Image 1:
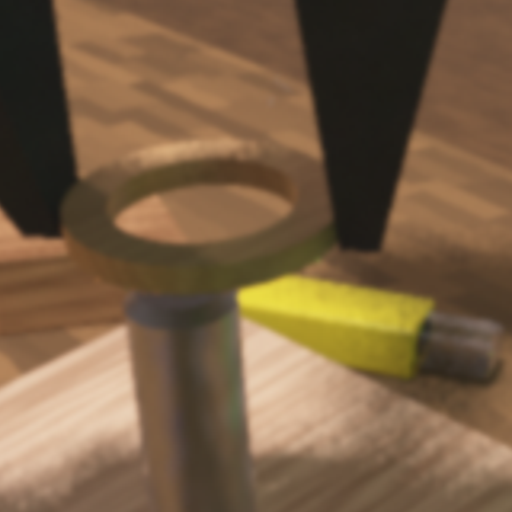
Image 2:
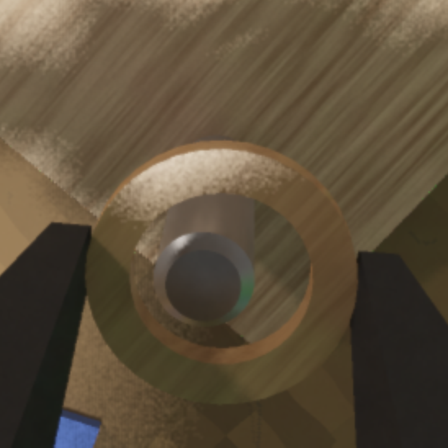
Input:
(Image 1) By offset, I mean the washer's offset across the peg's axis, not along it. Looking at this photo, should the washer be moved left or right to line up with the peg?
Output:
It should be moved left.
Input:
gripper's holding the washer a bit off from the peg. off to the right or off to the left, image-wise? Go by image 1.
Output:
to the right
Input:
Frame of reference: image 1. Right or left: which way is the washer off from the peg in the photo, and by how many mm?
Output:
Right, 4.1 mm
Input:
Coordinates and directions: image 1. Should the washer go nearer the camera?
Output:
Yes
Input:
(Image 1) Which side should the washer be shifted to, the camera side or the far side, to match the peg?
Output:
The camera side, 5.3 mm.
